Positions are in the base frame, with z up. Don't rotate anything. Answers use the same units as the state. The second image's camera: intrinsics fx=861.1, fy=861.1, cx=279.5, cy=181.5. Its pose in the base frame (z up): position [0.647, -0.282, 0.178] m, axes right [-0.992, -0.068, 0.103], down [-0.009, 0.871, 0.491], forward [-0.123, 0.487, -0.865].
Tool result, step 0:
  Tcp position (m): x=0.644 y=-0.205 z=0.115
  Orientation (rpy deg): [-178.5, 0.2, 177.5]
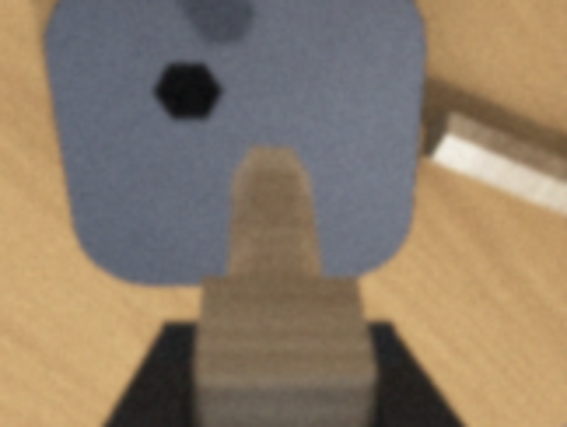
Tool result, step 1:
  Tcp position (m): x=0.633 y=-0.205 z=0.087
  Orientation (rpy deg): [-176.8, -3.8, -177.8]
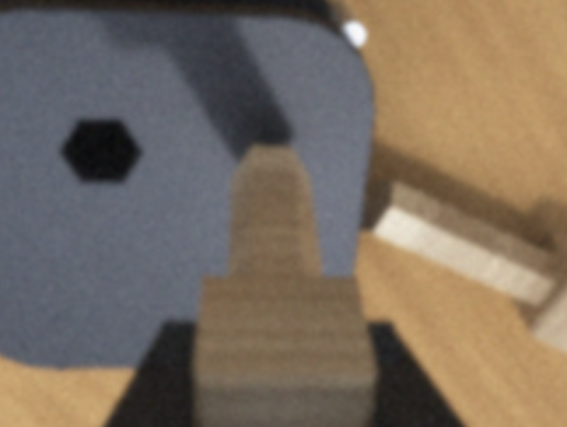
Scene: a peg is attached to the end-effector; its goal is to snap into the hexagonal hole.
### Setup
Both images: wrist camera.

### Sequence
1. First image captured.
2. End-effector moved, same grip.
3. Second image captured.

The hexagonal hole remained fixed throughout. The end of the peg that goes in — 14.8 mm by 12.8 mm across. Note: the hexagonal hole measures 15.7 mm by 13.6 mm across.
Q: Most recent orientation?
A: [-176.8, -3.8, -177.8]

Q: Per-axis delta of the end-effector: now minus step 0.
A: x=-0.011 y=0.000 z=-0.028

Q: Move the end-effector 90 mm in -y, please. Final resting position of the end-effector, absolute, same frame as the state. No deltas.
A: x=0.633 y=-0.295 z=0.087
